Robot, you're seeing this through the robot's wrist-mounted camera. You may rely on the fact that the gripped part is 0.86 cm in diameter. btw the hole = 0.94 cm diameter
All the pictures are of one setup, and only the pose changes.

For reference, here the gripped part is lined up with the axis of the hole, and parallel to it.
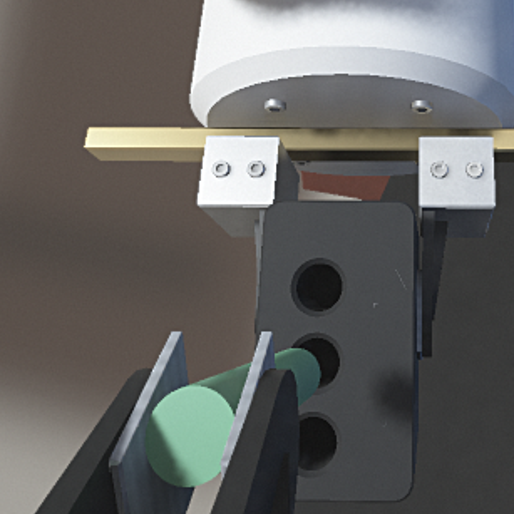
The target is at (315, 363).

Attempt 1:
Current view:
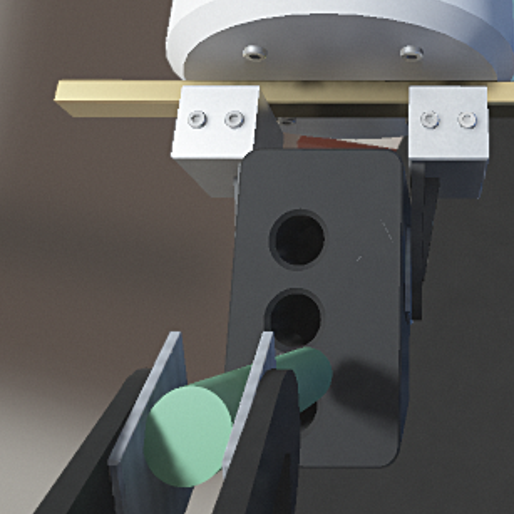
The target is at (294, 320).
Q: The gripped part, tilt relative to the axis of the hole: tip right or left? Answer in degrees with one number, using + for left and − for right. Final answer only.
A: -2
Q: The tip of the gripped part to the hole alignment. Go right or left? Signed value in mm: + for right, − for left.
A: -4.1
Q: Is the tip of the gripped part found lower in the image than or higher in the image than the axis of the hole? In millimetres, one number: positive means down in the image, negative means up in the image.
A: 8.3
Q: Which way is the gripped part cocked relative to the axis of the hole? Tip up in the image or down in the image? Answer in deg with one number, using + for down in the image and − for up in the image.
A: 0

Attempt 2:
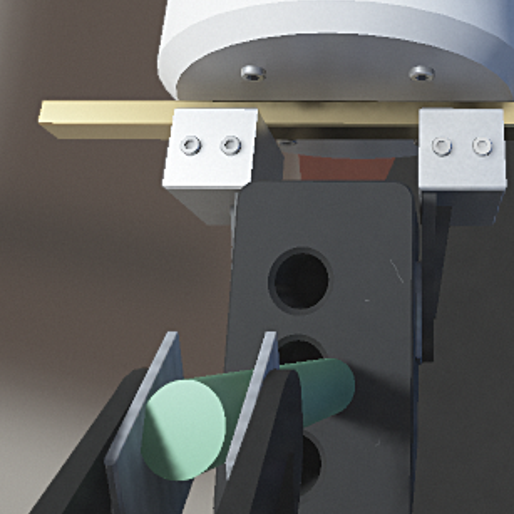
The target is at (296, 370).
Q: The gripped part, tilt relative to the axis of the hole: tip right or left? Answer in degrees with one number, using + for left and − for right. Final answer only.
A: -7
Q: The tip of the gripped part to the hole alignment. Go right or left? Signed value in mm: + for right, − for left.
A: -5.7
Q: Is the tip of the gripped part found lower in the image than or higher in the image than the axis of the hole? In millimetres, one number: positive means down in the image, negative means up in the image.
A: 2.3
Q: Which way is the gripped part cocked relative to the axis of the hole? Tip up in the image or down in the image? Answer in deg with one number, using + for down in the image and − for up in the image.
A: 2

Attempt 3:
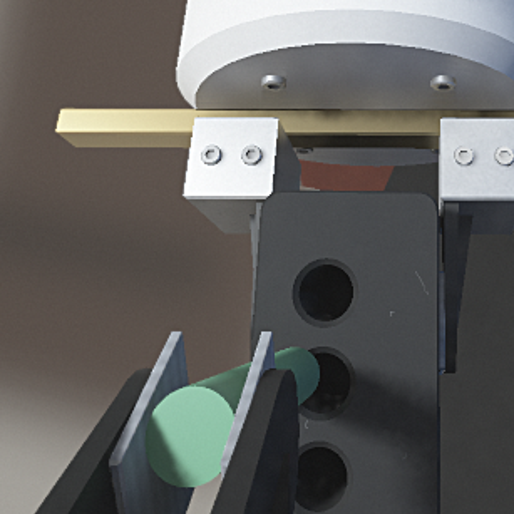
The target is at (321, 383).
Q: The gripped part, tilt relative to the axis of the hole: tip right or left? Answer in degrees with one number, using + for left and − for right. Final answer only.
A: 0
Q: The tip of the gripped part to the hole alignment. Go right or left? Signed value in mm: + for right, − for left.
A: 4.7
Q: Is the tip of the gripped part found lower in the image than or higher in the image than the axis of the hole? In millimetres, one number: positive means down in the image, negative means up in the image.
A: -1.3
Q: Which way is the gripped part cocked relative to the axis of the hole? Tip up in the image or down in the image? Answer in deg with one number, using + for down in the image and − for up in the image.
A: 0

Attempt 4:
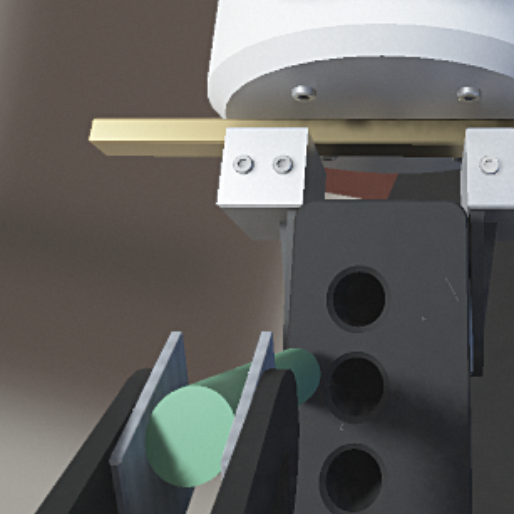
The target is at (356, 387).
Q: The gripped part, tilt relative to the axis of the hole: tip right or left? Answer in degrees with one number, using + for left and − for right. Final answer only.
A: 0
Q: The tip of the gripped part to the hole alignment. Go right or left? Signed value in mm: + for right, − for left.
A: 9.9
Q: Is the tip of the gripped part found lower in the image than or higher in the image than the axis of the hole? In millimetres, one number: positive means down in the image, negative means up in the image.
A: -2.3
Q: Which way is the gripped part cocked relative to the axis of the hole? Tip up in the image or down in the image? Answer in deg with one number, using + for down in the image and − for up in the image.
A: 0

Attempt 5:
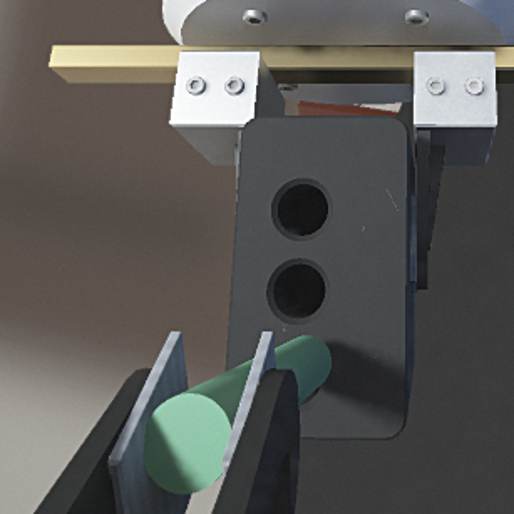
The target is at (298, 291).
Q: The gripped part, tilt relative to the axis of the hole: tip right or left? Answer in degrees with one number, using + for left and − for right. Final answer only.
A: -2
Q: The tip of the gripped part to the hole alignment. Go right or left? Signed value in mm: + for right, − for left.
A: -2.7
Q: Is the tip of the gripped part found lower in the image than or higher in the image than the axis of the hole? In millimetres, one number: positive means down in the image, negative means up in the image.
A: 11.1
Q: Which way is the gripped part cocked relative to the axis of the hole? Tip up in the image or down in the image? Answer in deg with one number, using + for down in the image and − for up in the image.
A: 0

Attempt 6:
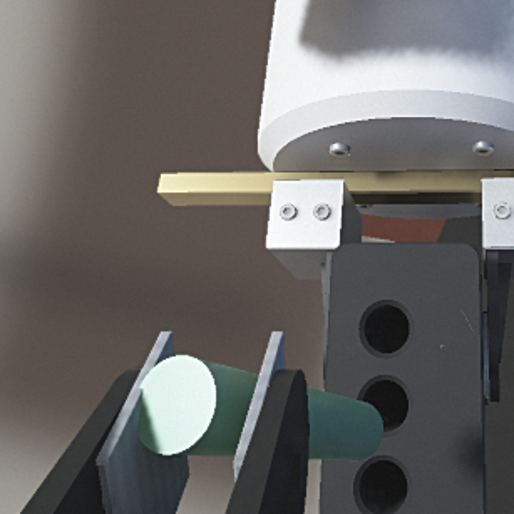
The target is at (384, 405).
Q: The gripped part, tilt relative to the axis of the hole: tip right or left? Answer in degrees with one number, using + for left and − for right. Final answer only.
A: -9
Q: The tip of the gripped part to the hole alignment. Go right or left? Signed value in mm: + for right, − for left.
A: 0.6
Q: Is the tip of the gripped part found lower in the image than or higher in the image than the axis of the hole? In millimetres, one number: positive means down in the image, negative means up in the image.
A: 1.6
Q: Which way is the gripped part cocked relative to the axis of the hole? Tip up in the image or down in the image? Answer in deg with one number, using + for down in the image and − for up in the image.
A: 7

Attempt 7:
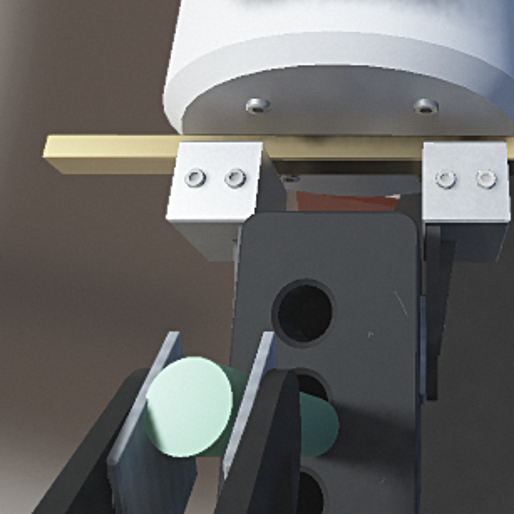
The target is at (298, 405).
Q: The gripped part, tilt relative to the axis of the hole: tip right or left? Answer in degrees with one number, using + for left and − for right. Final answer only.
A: -4
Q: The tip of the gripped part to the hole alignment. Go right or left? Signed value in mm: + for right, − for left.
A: -2.5
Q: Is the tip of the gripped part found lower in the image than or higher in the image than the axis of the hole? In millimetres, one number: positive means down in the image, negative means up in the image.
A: 3.1
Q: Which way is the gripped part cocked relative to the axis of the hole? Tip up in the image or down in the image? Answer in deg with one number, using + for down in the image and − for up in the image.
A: 7
